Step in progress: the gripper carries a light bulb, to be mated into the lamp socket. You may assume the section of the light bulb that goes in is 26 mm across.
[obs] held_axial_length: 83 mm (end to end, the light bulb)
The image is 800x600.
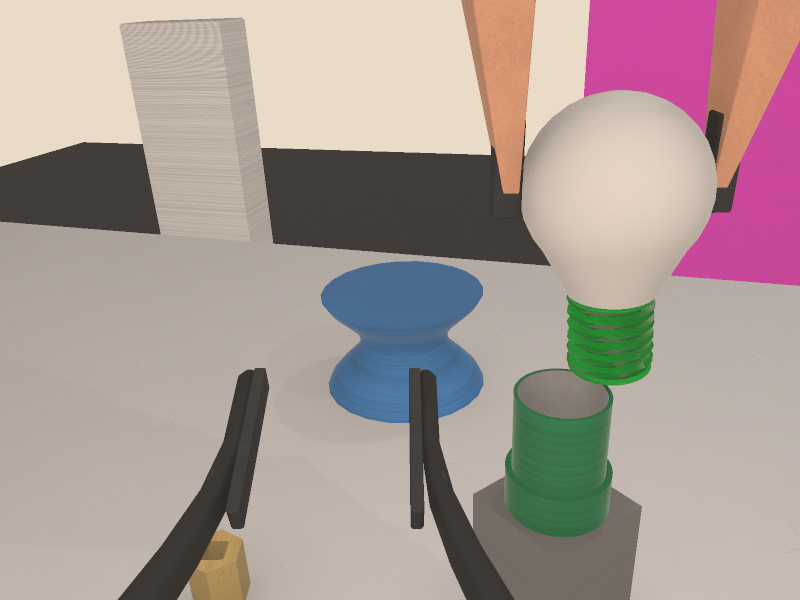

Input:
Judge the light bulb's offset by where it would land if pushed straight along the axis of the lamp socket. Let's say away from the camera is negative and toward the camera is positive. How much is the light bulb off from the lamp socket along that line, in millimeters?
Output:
-15.3 mm
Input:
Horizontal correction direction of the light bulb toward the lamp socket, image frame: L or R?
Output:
L
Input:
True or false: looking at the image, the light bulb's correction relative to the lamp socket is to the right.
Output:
False
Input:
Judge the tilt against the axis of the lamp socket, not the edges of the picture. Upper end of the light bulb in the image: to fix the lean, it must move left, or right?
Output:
right
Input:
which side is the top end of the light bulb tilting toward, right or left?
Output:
left
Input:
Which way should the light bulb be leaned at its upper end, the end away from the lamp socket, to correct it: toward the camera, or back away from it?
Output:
Back away from it
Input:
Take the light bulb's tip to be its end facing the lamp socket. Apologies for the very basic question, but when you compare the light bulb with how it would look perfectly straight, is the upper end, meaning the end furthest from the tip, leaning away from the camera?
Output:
No
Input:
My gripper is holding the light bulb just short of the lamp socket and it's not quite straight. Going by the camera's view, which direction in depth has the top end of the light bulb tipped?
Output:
Toward the camera
